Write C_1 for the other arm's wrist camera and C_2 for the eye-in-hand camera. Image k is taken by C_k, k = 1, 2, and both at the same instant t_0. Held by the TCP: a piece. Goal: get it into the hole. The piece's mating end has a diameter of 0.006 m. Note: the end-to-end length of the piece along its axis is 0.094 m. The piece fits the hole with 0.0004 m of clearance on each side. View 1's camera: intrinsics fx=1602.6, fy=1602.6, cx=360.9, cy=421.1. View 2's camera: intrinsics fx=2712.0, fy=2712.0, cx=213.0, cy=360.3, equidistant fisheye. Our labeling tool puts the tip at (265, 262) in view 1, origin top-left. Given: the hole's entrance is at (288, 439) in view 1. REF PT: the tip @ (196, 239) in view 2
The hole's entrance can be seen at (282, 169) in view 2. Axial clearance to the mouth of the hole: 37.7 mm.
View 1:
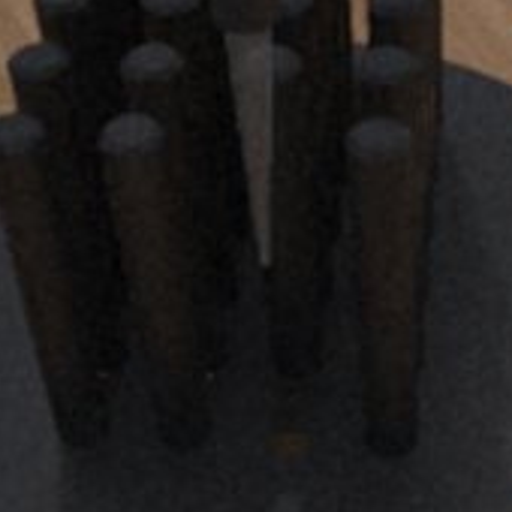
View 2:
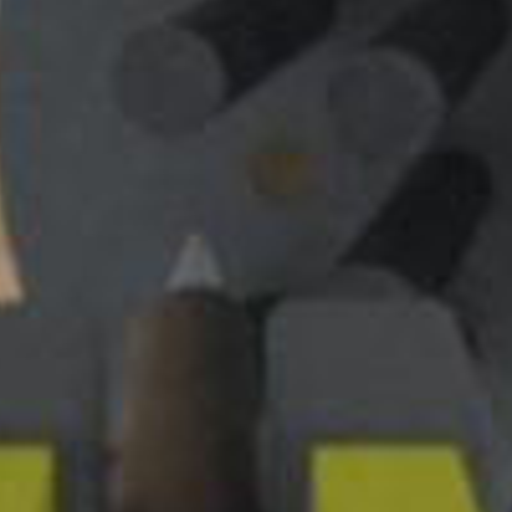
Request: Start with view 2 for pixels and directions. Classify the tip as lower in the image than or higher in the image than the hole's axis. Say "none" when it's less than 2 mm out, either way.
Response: none
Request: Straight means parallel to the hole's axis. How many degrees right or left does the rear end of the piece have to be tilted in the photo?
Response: 11° left.
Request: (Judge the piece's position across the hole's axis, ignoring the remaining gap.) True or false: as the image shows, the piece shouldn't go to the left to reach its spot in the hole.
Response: True
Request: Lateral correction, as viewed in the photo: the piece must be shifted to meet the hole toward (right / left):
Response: Right
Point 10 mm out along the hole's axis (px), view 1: (283, 395)
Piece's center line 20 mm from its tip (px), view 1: (255, 131)
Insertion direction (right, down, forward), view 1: [0.04, 0.68, 0.73]
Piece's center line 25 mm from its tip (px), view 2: (194, 307)
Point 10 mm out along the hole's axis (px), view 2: (264, 187)
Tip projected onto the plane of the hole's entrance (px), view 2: (274, 165)
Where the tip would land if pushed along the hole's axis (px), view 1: (285, 442)
